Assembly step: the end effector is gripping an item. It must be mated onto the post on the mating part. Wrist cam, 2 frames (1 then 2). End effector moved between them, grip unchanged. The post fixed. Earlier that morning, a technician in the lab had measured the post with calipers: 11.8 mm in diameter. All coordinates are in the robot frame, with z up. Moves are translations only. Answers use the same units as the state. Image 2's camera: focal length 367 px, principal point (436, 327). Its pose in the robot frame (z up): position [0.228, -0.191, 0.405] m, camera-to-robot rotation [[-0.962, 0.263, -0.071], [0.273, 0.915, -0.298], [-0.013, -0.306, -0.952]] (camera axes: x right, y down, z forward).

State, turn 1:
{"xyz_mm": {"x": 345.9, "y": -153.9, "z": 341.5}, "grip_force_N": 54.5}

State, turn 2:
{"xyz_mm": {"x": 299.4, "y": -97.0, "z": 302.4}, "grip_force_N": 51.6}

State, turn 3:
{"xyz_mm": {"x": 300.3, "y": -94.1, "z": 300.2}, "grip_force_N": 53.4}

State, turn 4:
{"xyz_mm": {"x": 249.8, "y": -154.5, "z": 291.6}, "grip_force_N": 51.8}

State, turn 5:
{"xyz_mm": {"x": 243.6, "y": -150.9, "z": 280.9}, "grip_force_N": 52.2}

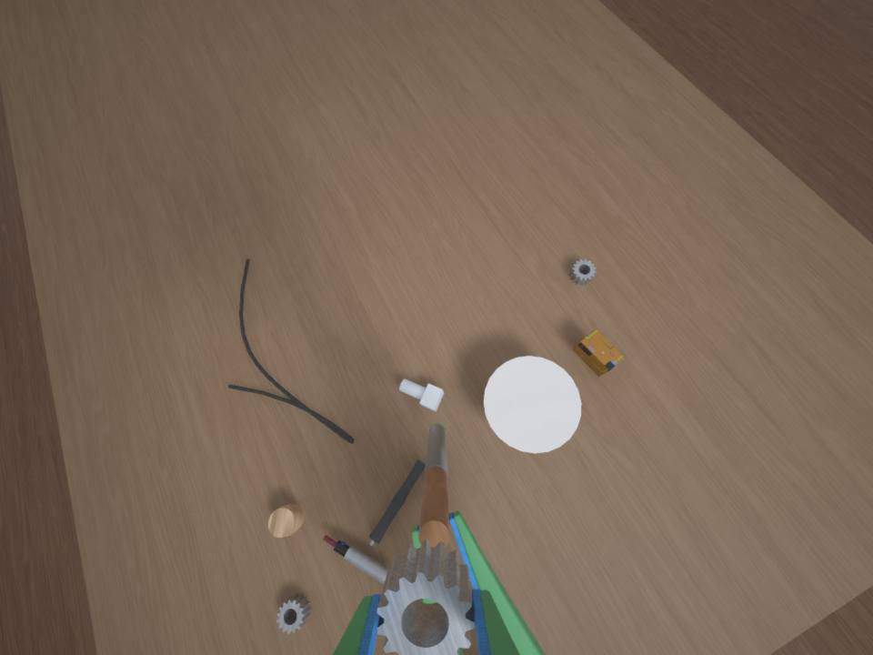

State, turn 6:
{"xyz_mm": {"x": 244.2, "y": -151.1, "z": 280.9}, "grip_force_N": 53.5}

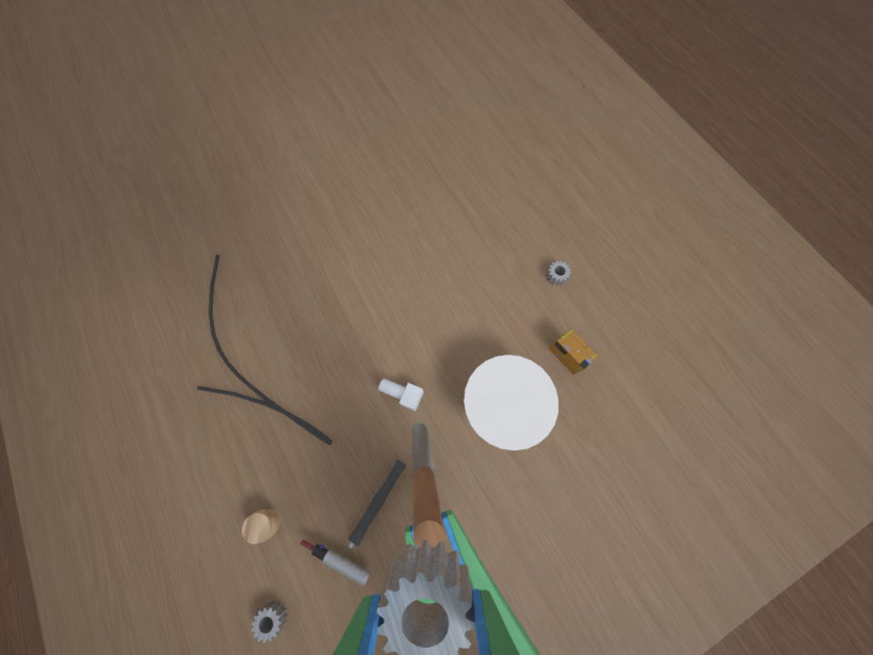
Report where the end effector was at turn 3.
{"x": 300.3, "y": -94.1, "z": 300.2}

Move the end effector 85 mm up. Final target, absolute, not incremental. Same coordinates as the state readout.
{"x": 244.2, "y": -151.1, "z": 365.9}
